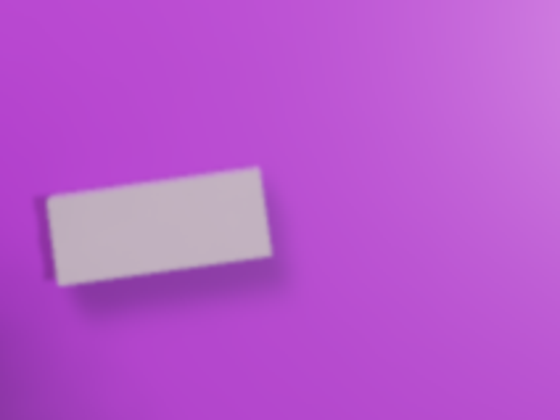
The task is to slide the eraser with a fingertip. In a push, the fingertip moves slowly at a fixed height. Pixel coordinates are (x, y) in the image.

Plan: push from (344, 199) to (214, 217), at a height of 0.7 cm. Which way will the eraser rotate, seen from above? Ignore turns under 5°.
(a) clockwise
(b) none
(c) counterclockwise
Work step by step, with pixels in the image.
In the image, it goes mostly left.
The center of mass is at (160, 225).
The push's line passes through the center of mass.
Pushing left, through the center of mass, slides it with almost no turn.
Answer: b
